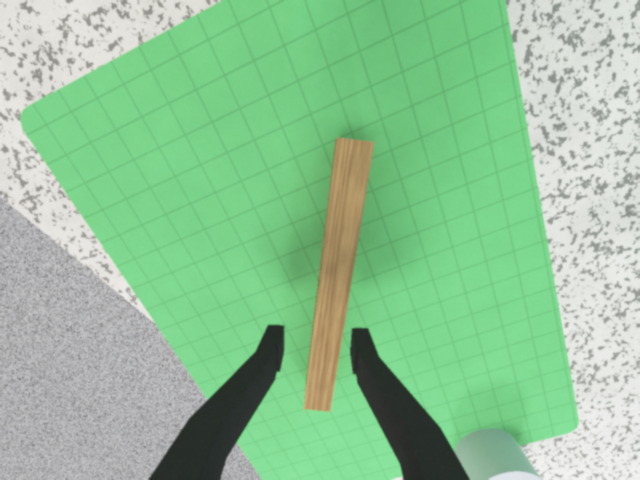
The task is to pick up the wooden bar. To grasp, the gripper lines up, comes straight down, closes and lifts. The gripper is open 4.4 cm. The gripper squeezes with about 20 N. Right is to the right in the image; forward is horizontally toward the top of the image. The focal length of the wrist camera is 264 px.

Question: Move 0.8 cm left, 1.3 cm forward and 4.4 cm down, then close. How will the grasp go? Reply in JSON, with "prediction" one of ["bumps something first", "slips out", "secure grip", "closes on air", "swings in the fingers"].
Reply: {"prediction": "bumps something first"}

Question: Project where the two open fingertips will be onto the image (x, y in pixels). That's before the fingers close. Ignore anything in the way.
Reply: [282, 288] and [336, 290]

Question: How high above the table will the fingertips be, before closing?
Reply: 2.2 cm
